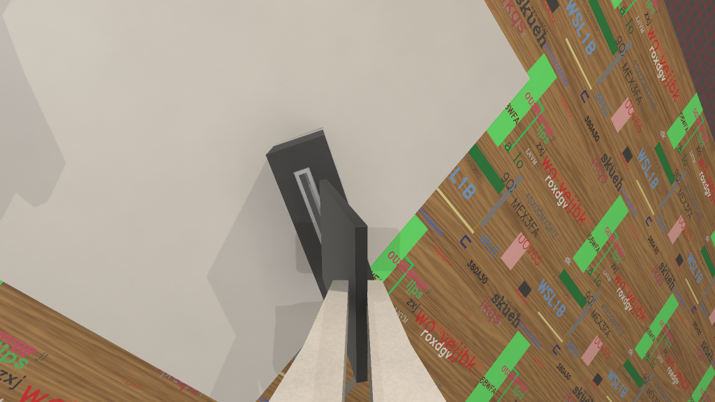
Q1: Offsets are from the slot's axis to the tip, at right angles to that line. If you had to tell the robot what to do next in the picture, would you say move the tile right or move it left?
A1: I'd say move it left.
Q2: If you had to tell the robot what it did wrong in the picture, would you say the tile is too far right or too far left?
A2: I'd say it's too far right.
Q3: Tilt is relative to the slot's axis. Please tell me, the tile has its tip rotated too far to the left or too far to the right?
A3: Too far to the left.
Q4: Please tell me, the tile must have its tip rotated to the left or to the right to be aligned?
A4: To the right.
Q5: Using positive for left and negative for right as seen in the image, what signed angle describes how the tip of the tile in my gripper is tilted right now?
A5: 7°
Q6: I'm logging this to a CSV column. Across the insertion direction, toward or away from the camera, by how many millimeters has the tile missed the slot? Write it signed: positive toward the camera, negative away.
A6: -4.4
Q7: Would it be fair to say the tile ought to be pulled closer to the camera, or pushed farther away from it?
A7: pulled
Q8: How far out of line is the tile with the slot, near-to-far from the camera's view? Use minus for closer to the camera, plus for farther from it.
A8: +4.4 mm
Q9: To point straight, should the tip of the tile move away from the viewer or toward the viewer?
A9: toward
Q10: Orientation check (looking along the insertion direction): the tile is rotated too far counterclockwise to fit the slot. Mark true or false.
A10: False
